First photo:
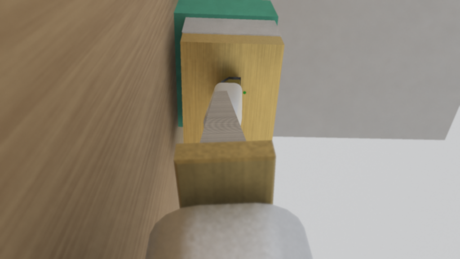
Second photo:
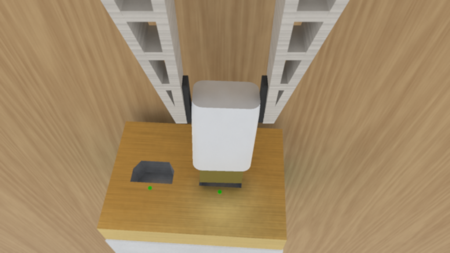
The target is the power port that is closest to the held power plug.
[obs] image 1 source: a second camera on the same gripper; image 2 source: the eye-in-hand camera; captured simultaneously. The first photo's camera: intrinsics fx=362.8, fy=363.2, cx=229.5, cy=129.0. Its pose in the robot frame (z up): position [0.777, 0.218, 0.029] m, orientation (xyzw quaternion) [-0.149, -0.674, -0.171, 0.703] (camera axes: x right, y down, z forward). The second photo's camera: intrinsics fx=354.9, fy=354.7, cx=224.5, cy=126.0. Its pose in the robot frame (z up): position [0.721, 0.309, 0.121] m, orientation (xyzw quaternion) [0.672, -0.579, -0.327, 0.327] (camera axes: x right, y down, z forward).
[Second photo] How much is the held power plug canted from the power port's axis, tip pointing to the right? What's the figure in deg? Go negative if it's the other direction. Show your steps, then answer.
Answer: Tip at [220, 173]
50 mm back along its center line: [225, 99]
If it were straight, that would be at [219, 111]
The difference has a component of 6.8 px to the right
At about 2.6 px/mm, that's 6.8 / 2.6 = 2.6 mm
Its tail end leans asin(2.6 / 50) = 3° that way, so its tip points to the left
=> -3

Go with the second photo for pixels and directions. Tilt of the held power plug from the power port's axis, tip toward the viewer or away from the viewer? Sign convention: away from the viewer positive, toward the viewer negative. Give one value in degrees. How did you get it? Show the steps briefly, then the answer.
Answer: If it were straight, the held power plug would be seen about 28° from end-on
It's seen about 35° from end-on
Its tail end leans 35 - 28 = 7° away from the viewer, so its tip points toward the viewer
=> -7
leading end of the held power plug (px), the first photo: [230, 94]
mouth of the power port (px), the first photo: [230, 92]
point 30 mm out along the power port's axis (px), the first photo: [231, 116]
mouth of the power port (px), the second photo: [220, 175]
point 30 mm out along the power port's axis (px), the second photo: [220, 143]
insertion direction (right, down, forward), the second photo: [0.00, 0.57, 0.82]
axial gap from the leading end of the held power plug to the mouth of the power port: 3.0 mm
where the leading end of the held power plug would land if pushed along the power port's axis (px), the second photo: [220, 176]
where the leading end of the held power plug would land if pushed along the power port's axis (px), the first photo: [230, 92]
